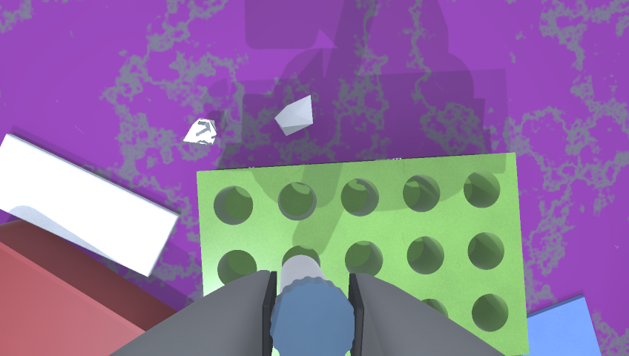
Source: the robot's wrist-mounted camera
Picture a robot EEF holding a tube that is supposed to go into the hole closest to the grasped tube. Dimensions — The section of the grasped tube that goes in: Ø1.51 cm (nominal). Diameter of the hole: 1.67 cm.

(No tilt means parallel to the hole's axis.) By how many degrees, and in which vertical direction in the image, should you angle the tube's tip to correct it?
3° up
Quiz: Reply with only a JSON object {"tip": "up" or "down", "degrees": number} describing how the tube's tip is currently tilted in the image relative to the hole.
{"tip": "down", "degrees": 3}
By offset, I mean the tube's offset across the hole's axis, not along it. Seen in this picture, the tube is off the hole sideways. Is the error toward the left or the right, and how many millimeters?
Toward the left, 0.7 mm
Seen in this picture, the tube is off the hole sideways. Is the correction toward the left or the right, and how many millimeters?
Toward the right, 0.7 mm
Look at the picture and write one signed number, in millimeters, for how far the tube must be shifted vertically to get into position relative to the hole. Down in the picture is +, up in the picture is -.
+0.7 mm
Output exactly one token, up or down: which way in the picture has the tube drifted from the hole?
up
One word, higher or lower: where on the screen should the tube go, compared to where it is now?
lower
